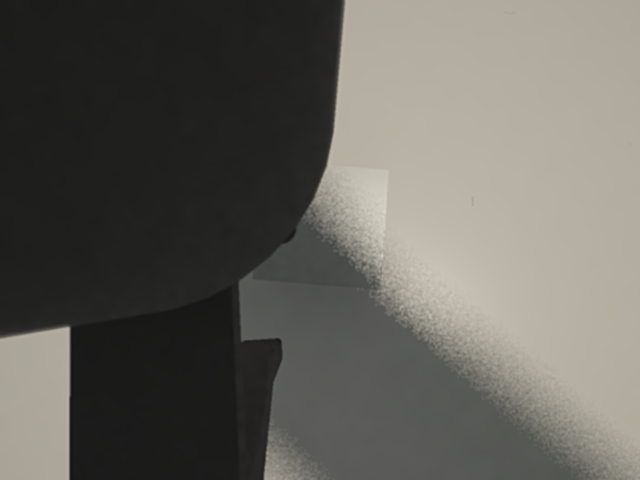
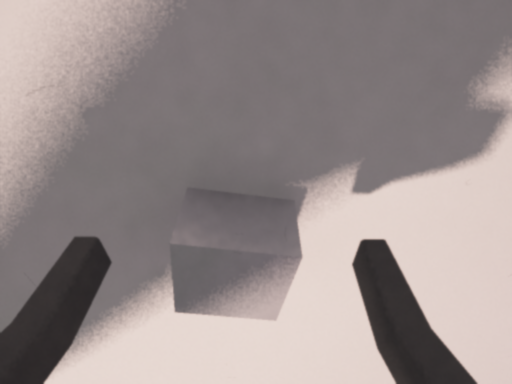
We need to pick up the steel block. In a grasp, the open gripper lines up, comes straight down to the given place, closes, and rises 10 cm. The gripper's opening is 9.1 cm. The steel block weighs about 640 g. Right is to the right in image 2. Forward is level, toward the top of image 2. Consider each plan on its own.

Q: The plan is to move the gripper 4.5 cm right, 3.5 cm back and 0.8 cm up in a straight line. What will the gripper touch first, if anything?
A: Nothing

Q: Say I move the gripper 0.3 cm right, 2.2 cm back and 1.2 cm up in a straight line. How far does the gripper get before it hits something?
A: All the way

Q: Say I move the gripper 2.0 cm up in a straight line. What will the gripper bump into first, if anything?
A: Nothing

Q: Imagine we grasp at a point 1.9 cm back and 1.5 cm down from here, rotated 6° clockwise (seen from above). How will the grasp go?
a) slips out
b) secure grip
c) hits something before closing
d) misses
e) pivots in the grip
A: b

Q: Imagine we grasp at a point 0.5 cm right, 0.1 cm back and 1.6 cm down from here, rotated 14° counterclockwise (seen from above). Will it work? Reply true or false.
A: false

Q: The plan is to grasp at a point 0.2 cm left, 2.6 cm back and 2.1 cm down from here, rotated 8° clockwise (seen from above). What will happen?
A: It's held firmly, and lifts cleanly.

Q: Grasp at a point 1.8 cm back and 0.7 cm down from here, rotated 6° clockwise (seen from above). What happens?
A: It slips out of the fingers as they lift.

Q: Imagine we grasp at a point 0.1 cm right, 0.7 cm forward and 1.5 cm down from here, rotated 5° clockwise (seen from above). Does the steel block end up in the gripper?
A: No.

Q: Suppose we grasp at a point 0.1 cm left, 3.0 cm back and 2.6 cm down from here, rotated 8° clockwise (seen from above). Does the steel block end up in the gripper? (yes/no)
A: yes

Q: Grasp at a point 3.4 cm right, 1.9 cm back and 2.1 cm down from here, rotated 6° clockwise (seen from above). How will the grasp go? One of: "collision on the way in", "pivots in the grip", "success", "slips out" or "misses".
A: collision on the way in

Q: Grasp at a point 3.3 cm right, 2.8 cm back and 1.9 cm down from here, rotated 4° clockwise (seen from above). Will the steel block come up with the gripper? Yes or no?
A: No
